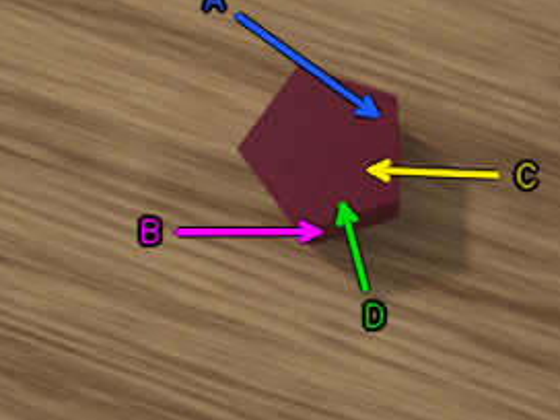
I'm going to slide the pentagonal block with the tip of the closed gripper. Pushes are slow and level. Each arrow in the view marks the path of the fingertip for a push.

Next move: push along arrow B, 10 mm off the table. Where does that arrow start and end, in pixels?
From (178, 232) to (318, 231)

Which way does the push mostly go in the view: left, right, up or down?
right

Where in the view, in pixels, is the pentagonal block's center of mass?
(330, 160)

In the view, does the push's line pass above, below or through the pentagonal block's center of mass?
Below it

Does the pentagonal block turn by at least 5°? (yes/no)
yes
